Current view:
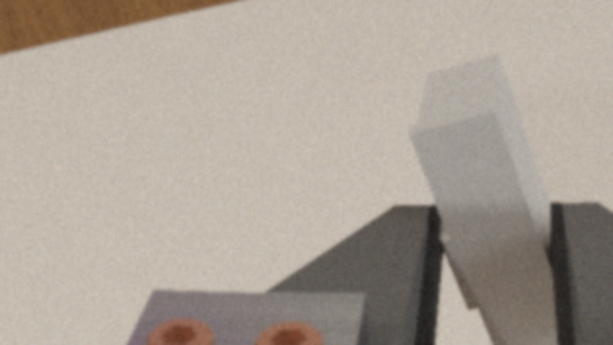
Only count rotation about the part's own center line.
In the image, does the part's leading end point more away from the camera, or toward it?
away
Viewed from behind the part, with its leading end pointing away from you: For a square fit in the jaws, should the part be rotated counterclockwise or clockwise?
clockwise
